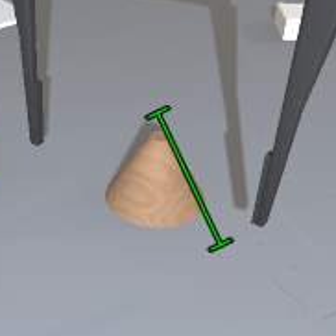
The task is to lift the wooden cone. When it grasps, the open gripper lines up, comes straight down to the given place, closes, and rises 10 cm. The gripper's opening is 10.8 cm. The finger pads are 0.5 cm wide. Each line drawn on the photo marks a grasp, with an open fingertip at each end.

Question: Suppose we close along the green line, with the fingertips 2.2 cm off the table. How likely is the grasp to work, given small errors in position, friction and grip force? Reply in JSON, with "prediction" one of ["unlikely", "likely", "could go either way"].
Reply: {"prediction": "unlikely"}
